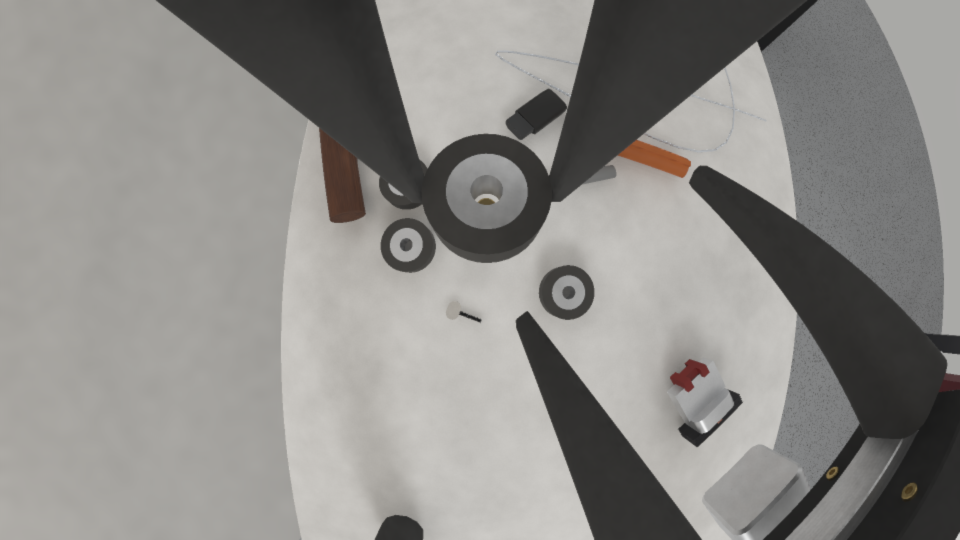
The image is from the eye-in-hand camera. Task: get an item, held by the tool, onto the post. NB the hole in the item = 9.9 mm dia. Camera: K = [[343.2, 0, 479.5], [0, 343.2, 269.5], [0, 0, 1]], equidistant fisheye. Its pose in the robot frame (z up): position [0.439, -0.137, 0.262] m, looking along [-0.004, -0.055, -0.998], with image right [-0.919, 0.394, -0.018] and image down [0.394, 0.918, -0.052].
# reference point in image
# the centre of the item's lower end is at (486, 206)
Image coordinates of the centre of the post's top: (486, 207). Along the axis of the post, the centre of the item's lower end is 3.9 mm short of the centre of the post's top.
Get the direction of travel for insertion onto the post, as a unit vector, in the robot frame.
[0.00, 0.00, -1.00]
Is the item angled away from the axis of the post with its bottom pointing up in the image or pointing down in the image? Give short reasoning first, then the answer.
Bottom at (486, 206)
10 mm back along its center line: (486, 196)
If it were straight, that would be at (486, 199)
The difference has a component of 2.8 px up in the image
At about 2.99 px/mm, that's 2.8 / 2.99 = 0.9 mm
Its upper end leans asin(0.9 / 10) = 5° that way, so its bottom points down in the image
So: down
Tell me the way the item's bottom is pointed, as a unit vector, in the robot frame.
[0.03, 0.09, -1.00]
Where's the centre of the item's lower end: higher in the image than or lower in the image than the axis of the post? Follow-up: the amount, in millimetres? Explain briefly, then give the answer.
Bottom at (486, 206), post at (486, 207)
Gap along the axis ≈ 3.9 mm
Pushed straight on, it lands at (486, 209)
Its miss has a component of 1.6 px down in the image
Scale that way ≈ 2.69 px/mm
Offset = 1.6 / 2.69 = 0.6 mm
So: 0.6 mm lower
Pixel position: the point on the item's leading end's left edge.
(430, 207)
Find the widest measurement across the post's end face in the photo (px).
19
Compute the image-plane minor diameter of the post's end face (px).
18
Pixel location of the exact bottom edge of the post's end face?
(486, 217)
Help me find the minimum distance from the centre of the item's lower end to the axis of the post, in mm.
0.6
